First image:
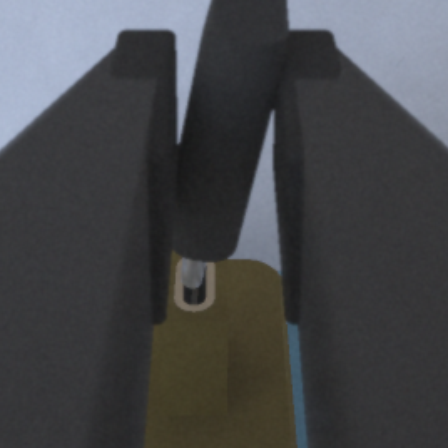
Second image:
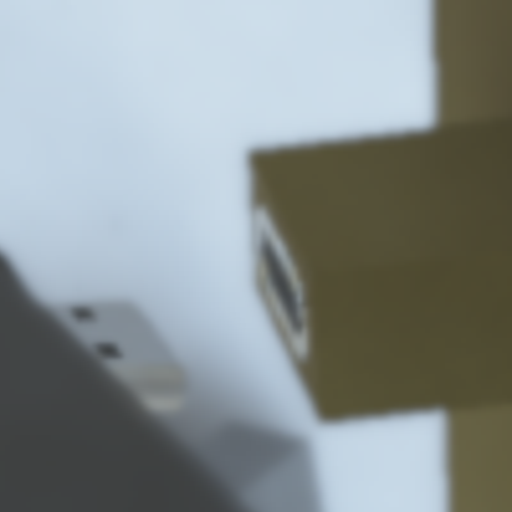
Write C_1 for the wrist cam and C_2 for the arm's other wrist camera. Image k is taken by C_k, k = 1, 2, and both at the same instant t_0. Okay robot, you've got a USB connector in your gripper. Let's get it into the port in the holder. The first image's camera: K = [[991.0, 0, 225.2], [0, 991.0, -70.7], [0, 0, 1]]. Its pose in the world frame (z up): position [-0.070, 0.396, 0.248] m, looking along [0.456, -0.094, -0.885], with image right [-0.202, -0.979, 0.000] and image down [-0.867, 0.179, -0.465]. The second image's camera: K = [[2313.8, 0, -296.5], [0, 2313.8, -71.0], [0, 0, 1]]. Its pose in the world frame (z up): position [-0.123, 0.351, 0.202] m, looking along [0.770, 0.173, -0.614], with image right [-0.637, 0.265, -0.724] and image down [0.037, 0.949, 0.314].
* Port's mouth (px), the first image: (195, 282)
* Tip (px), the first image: (192, 262)
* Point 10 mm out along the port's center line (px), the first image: (194, 216)
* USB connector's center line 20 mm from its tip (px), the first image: (221, 136)
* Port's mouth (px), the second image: (281, 281)
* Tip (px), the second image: (158, 352)
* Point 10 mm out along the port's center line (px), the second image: (84, 303)
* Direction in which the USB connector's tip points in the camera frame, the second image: [0.98, -0.01, 0.18]
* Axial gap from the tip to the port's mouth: 7.3 mm
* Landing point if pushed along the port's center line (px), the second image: (307, 335)
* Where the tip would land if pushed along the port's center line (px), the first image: (192, 311)

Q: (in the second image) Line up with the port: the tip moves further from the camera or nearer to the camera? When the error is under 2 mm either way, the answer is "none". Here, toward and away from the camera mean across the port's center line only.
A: Further

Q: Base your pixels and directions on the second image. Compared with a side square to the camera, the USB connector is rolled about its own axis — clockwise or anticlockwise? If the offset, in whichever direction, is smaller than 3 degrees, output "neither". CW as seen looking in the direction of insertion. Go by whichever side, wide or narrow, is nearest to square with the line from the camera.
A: Clockwise

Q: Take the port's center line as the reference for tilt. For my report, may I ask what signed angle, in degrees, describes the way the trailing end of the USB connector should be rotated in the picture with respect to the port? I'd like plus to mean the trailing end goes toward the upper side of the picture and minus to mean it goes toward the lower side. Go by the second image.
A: -4°

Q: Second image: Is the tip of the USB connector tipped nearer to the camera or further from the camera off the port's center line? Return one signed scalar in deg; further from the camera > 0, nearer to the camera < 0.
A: 14
